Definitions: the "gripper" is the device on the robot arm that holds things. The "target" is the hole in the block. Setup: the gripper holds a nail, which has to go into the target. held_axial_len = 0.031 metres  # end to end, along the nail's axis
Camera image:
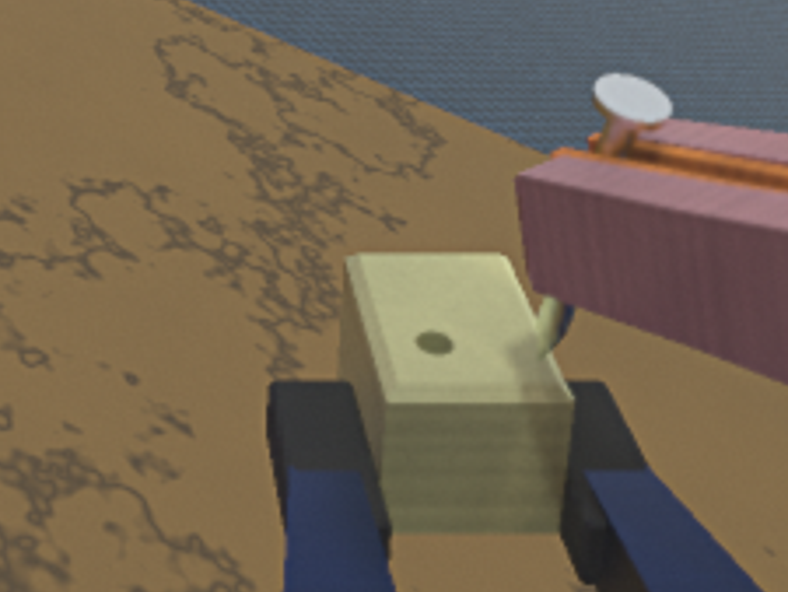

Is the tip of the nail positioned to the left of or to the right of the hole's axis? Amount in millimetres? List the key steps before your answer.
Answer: Leading end at [540, 359], hole at [434, 343]
Gap along the axis ≈ 0.3 mm
Pushed straight in, it lands at [539, 362]
Its miss has a component of 107.0 px right
Scale that way ≈ 11.18 px/mm
Offset = 107.0 / 11.18 = 9.6 mm
Final answer: 9.6 mm right
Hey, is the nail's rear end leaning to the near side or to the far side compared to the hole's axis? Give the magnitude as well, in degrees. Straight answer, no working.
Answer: 8° to the near side
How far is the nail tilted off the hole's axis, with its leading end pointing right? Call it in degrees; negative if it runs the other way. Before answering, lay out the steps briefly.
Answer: Leading end at [540, 359]
30 mm back along its center line: [630, 103]
If it were straight, that would be at [573, 68]
The difference has a component of 58.3 px right
At about 12.46 px/mm, that's 58.3 / 12.46 = 4.7 mm
Its rear end leans asin(4.7 / 30) = 9° that way, so its leading end points left
Final answer: -9
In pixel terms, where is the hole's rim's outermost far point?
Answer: [436, 331]
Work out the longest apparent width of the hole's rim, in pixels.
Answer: 39
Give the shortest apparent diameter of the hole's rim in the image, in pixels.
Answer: 23
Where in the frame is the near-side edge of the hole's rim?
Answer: [432, 354]
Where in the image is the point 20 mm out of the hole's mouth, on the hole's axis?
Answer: [451, 156]
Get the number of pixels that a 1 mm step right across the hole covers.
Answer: 11.0
